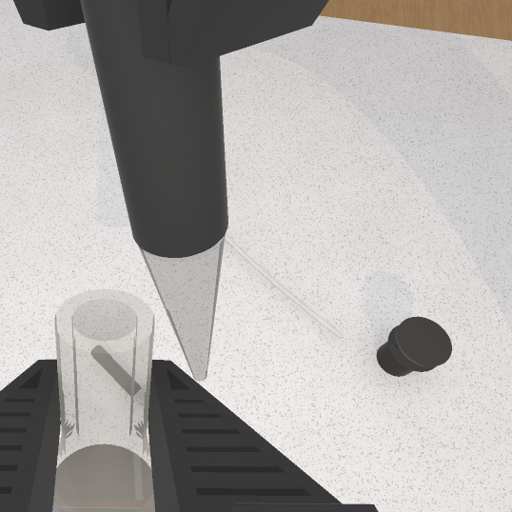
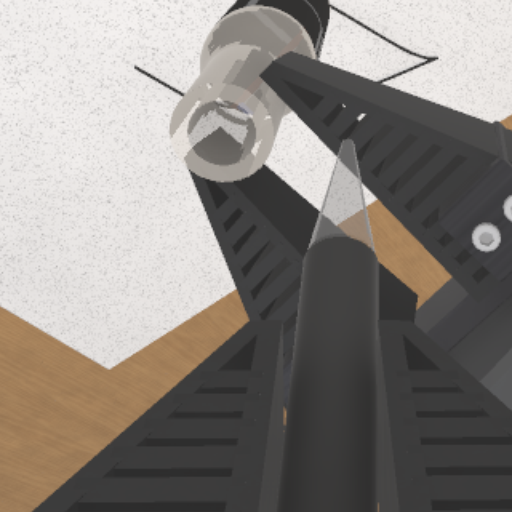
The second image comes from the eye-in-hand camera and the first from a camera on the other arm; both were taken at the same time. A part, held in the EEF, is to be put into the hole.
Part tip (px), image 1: (200, 375)
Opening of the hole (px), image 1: (104, 318)
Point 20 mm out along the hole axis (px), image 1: (105, 228)
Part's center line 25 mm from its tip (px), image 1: (184, 265)
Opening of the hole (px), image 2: (221, 133)
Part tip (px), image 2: (347, 143)
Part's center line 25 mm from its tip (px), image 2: (342, 234)
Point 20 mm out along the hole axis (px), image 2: (201, 172)
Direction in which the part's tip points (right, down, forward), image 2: [0.02, -0.55, 0.83]
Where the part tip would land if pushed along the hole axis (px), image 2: (348, 138)
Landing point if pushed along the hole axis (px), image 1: (198, 388)

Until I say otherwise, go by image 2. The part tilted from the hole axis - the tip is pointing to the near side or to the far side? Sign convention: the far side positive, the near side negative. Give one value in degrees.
-15

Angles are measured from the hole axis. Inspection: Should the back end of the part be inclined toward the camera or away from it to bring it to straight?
The back end should be inclined 15° toward the camera.

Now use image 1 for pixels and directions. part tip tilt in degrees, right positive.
11

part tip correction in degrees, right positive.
-11
